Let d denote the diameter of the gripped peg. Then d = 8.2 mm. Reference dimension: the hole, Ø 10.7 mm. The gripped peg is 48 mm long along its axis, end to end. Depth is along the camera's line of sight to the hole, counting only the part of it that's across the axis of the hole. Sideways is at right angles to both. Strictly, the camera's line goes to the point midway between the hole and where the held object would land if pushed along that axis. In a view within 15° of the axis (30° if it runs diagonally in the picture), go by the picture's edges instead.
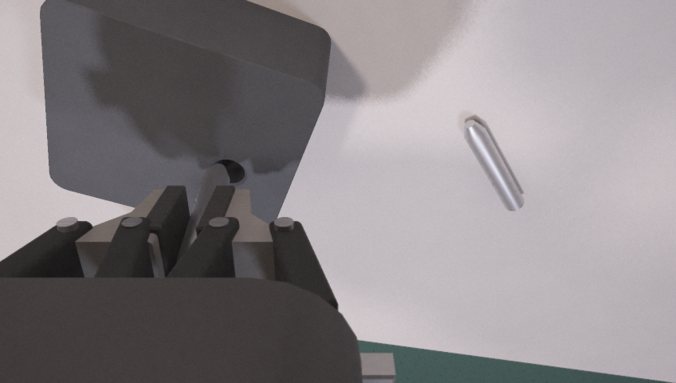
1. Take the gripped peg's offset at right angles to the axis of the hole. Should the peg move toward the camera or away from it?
away

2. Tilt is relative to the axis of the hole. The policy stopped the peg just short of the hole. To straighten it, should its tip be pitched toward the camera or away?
Its tip should be pitched toward the camera.

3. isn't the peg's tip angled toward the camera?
no

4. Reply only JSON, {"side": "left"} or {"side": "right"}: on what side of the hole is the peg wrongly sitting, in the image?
{"side": "left"}
